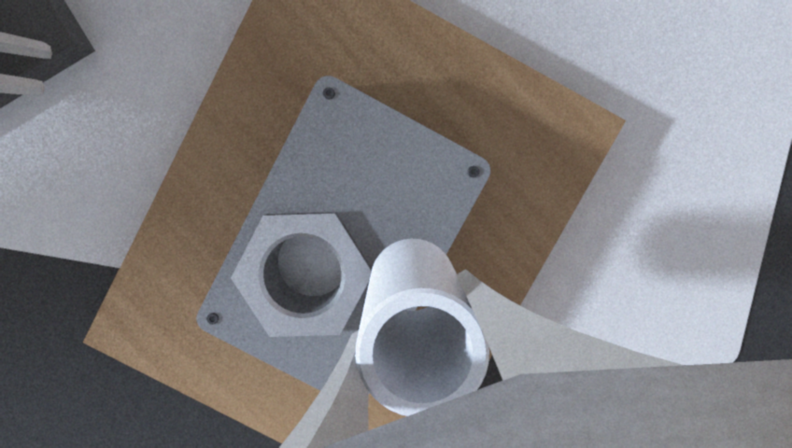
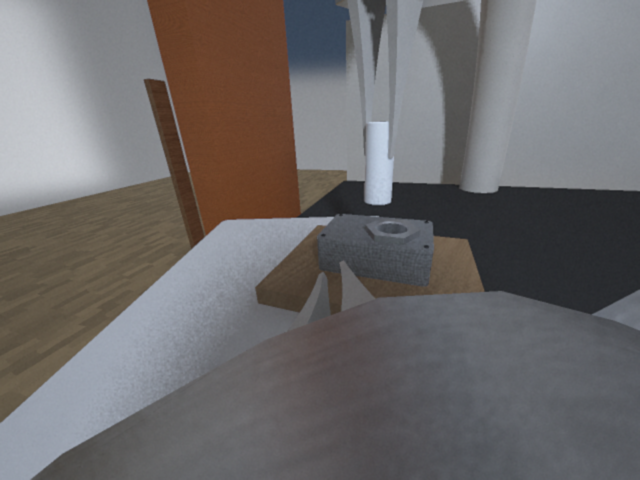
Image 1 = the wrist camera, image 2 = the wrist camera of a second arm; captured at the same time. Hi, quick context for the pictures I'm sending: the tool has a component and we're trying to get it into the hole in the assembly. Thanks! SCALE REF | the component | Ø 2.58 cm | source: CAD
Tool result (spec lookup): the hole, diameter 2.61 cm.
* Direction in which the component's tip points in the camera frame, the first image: [0.00, -0.11, 0.99]
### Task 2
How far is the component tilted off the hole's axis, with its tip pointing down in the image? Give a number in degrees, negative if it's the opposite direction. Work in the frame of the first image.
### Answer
0
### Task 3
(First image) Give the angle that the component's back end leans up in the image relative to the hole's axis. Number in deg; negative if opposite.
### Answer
0
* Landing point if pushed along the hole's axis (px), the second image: (376, 214)
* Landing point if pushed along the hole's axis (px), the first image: (411, 271)
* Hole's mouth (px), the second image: (392, 227)
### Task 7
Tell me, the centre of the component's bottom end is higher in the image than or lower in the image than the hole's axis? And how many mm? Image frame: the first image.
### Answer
1.4 mm higher
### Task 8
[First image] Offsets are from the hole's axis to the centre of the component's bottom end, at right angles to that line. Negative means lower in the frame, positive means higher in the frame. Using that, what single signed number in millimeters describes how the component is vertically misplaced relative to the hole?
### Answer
+1.4 mm
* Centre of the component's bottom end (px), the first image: (412, 280)
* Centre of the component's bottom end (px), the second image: (377, 200)
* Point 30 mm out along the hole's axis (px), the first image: (285, 296)
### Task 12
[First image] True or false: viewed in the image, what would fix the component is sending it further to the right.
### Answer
False
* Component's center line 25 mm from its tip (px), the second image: (378, 175)
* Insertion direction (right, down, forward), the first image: [0.00, -0.11, 0.99]
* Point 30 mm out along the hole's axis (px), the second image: (394, 193)
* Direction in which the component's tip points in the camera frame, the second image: [0.04, 0.91, 0.41]
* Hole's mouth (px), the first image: (301, 275)
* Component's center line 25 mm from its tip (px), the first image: (415, 298)
